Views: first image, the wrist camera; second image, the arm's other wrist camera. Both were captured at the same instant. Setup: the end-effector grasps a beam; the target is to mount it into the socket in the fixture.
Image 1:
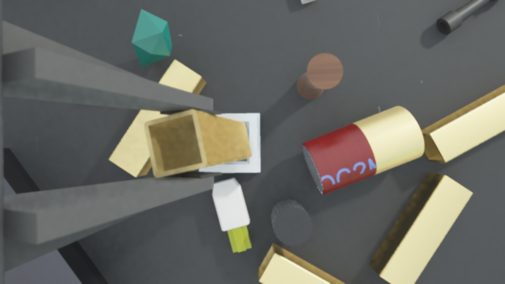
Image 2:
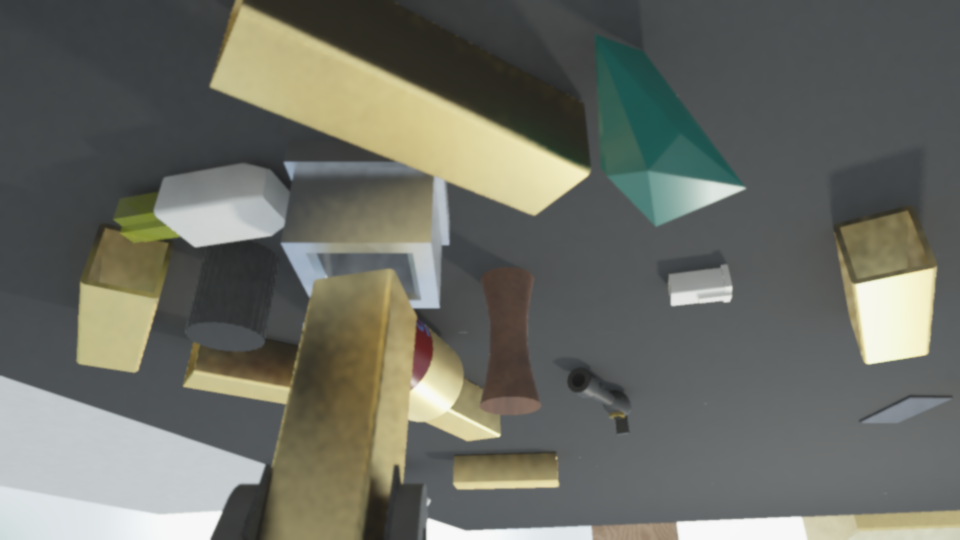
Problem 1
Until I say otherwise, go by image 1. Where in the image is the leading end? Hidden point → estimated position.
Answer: (231, 143)
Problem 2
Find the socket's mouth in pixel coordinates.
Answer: (227, 143)
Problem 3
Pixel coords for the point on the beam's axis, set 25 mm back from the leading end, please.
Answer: (216, 143)
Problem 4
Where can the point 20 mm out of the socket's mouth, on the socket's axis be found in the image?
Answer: (224, 143)
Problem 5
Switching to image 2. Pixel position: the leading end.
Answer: (366, 300)
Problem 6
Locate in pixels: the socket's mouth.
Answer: (367, 278)
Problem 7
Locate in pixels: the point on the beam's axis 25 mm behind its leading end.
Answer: (353, 390)
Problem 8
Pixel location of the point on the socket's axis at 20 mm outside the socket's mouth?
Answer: (360, 355)
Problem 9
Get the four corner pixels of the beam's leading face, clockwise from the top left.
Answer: (311, 279), (393, 268), (417, 319), (343, 328)
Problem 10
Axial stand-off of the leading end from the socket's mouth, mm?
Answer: 4.8 mm
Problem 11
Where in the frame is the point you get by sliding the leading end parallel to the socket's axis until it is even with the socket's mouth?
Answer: (368, 282)
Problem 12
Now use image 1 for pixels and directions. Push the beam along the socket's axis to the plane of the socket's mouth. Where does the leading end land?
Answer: (231, 143)
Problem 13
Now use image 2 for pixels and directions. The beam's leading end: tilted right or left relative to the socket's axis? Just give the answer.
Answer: Right
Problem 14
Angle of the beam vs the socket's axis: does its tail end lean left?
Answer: Yes
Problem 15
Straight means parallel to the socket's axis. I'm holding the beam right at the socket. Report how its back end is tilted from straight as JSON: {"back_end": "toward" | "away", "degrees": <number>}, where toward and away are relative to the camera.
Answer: {"back_end": "toward", "degrees": 12}
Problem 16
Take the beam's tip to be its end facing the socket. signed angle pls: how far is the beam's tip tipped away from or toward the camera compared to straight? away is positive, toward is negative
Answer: +12°
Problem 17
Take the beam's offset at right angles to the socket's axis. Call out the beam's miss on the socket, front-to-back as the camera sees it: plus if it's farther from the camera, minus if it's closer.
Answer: +2.2 mm
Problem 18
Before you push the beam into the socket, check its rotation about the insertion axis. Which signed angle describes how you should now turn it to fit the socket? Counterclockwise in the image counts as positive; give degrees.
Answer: -12°
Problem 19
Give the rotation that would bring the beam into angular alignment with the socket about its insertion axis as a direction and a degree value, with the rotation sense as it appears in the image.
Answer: clockwise 12 deg
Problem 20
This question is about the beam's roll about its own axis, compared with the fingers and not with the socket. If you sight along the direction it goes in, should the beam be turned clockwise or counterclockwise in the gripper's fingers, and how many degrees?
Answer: Clockwise, 12 degrees
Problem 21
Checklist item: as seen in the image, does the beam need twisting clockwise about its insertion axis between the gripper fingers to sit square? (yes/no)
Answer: Yes
